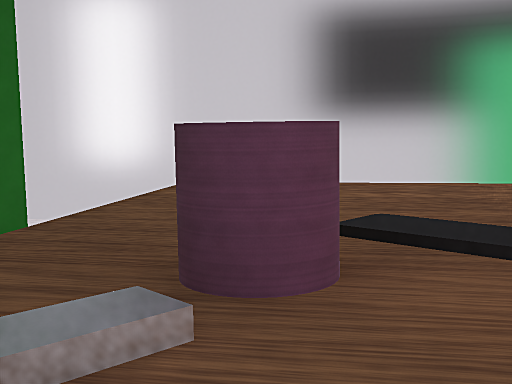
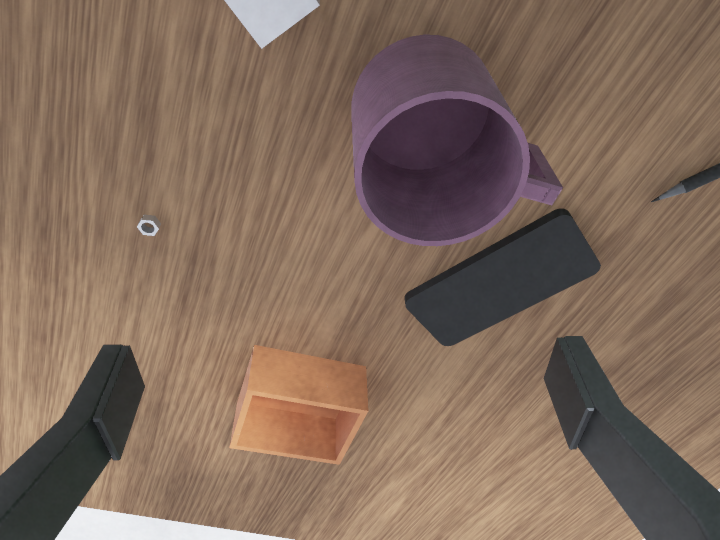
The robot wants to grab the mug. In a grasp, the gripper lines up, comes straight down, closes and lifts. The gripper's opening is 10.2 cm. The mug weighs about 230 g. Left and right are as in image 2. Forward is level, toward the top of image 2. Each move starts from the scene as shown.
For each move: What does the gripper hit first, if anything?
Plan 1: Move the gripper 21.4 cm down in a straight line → The mug
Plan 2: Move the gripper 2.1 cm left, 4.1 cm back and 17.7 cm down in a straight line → Nothing
